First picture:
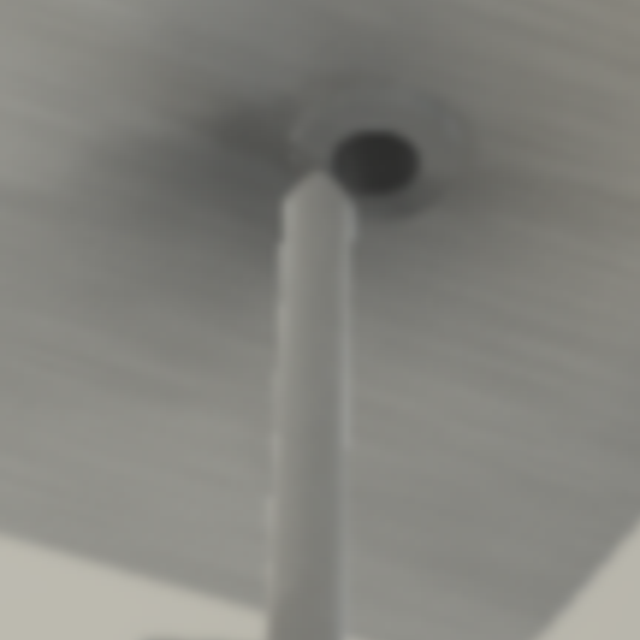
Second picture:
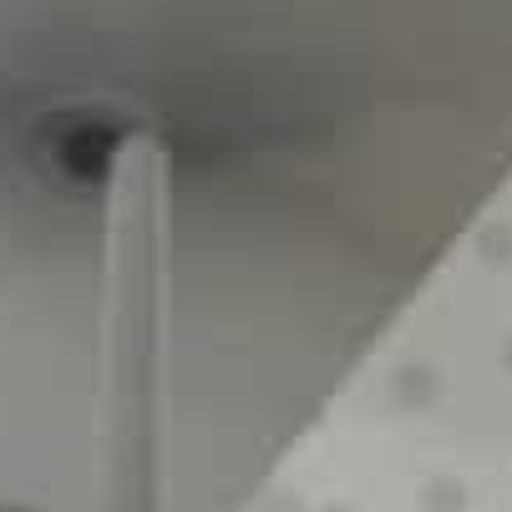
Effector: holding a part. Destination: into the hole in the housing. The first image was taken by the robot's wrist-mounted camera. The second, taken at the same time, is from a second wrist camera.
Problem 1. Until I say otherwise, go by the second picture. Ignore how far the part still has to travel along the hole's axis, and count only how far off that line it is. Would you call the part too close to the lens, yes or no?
Yes
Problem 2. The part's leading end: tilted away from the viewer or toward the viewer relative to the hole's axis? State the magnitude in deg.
0.0°
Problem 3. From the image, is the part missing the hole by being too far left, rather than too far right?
No
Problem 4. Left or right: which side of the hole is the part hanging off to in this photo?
right
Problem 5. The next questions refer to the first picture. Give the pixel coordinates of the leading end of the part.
(318, 182)
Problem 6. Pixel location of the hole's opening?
(375, 163)
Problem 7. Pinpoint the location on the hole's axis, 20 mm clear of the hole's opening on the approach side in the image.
(374, 370)
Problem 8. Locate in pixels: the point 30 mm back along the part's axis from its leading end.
(308, 507)
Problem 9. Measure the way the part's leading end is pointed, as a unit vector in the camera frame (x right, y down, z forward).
[0.15, -0.69, 0.71]
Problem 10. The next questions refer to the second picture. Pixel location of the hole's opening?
(93, 154)
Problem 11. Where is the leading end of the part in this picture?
(140, 141)
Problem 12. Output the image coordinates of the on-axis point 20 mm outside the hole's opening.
(83, 329)
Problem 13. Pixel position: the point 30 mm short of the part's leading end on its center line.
(132, 419)
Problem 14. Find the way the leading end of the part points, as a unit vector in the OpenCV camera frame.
[0.15, -0.69, 0.71]
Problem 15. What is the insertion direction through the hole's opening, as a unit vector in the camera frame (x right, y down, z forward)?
[0.15, -0.69, 0.71]
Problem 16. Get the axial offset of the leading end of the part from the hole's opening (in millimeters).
0.1 mm
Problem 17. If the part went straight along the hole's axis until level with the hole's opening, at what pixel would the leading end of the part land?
(140, 140)
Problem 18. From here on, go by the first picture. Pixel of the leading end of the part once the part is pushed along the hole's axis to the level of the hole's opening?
(318, 180)
